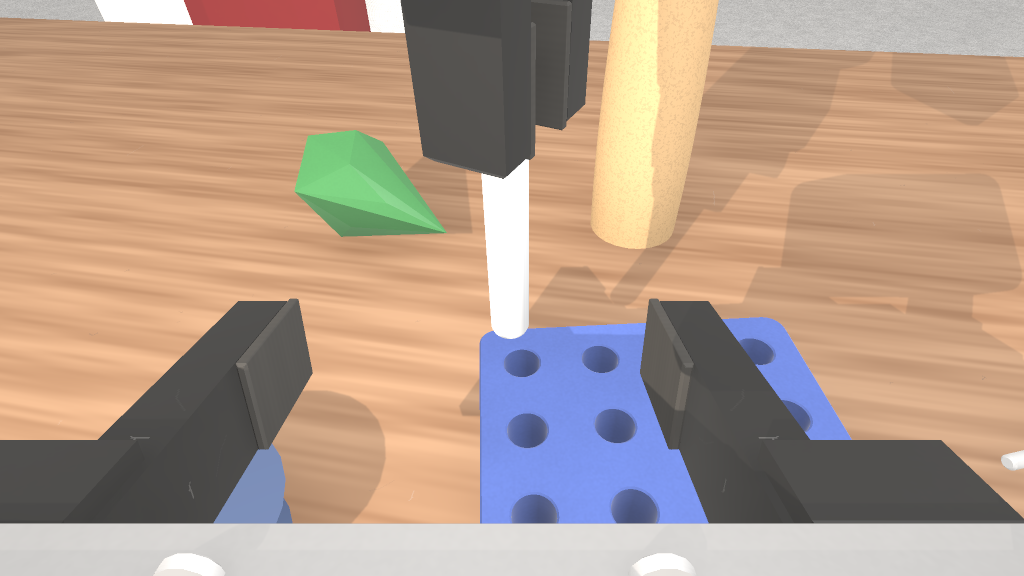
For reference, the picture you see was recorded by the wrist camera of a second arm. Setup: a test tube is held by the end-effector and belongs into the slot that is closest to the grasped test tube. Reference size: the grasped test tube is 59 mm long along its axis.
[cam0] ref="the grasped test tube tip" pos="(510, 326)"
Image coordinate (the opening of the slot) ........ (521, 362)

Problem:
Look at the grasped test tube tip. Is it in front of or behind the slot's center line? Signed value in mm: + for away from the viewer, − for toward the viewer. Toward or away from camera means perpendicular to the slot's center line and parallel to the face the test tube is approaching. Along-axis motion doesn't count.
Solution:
-4
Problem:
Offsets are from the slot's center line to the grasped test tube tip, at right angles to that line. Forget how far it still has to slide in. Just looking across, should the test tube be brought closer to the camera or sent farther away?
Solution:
farther away
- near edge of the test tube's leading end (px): (510, 338)
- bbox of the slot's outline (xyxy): [503, 348, 539, 376]
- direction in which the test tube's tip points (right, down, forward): [0.02, 0.75, 0.66]
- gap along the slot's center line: 16 mm
